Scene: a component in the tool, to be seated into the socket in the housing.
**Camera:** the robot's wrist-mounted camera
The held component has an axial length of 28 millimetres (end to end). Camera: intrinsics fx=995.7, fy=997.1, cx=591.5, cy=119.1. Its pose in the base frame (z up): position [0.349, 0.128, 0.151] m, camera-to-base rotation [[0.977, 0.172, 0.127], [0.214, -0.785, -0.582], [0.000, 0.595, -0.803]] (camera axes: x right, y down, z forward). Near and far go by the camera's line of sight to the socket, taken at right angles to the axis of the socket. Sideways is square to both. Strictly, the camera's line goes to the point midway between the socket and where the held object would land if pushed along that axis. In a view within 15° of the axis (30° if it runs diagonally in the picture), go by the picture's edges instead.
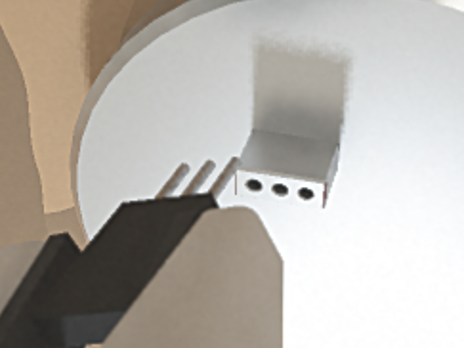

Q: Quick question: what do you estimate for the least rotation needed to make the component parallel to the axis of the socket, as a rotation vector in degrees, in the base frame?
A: [2, 7, 0]

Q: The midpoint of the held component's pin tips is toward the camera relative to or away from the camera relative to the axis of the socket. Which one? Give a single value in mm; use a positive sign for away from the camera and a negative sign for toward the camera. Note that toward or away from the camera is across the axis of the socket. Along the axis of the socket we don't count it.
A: -8.8

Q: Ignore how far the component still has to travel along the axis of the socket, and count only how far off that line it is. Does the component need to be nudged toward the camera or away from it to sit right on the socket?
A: Away from it

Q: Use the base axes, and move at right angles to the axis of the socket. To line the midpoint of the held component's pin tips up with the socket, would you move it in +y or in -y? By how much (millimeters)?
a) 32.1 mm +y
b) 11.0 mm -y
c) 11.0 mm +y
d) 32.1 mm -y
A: b

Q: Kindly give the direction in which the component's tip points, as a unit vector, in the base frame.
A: [0.12, -0.03, -0.99]

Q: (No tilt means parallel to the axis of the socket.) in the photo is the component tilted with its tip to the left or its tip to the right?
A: right

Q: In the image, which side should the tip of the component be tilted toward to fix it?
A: Left

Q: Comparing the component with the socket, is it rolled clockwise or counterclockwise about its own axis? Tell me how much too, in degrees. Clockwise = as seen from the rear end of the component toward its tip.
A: counterclockwise, 25°

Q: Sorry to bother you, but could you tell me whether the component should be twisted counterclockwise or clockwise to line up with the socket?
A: Clockwise

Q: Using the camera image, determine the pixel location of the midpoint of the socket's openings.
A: [279, 189]

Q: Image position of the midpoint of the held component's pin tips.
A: [210, 164]

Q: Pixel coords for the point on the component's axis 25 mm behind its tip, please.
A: [104, 307]

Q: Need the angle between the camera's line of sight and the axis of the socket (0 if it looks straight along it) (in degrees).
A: 44°

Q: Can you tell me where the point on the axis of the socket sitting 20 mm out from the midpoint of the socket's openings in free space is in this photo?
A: [238, 297]

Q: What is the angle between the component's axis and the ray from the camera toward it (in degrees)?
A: 44°

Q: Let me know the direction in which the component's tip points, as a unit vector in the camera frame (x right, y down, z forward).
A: [0.11, -0.54, 0.83]

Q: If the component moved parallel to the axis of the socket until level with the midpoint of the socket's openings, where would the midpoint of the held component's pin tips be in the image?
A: [232, 118]

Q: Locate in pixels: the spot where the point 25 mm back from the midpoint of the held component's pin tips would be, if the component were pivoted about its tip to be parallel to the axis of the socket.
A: [135, 319]

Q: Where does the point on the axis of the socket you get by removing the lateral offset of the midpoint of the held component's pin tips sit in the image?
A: [261, 237]

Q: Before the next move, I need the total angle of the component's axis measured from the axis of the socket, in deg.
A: 7°
